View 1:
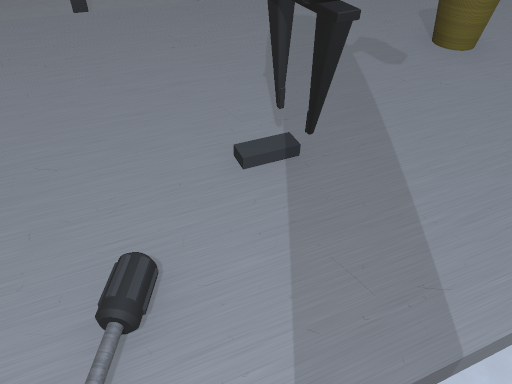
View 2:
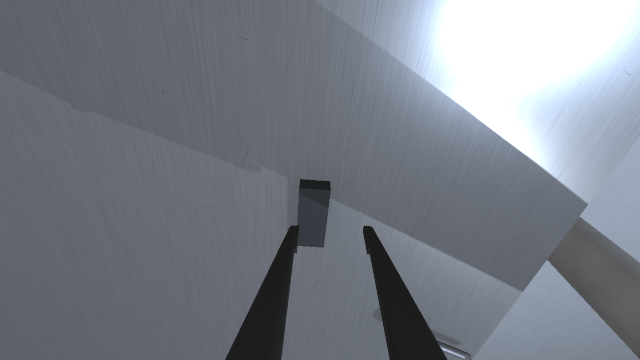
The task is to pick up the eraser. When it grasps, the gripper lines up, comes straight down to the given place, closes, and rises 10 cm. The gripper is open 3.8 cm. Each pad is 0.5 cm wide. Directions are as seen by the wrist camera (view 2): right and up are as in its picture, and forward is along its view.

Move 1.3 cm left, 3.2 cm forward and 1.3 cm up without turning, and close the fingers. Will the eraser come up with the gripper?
Yes

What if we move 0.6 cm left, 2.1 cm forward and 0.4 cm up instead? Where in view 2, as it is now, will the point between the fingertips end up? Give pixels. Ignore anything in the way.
(320, 217)

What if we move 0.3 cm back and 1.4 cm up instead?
(331, 205)

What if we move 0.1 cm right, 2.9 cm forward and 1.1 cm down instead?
(330, 236)

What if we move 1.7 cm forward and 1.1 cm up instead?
(330, 206)

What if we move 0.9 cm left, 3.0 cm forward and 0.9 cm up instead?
(316, 208)
